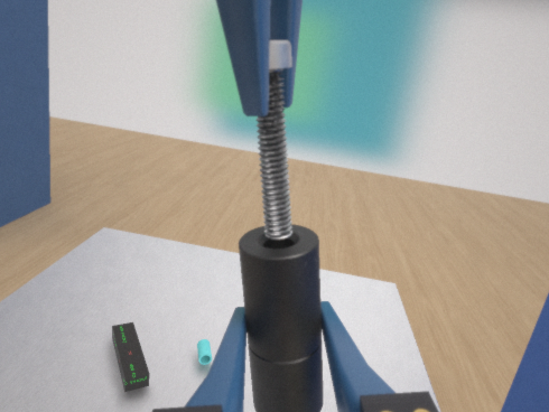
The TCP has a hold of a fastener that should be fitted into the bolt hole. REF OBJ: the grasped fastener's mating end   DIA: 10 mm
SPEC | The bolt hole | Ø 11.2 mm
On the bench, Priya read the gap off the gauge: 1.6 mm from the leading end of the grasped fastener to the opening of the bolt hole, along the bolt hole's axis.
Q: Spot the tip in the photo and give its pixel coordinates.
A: (278, 234)

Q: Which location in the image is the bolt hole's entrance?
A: (278, 239)

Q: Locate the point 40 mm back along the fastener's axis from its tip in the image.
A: (270, 121)

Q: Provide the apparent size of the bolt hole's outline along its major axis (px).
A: 32 px

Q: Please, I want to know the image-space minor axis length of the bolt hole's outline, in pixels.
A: 14 px

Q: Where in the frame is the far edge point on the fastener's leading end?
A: (278, 228)

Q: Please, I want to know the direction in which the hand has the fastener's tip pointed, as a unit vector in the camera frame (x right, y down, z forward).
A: [0.07, 0.95, 0.30]

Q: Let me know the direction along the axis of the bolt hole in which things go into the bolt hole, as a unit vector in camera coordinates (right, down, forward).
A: [0.06, 0.95, 0.30]

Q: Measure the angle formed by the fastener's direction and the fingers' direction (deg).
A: 0°

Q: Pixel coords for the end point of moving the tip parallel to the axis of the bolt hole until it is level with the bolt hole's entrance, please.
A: (278, 238)

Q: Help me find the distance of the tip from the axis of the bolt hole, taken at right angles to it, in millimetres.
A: 0.5 mm

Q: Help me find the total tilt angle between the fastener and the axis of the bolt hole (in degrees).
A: 0°
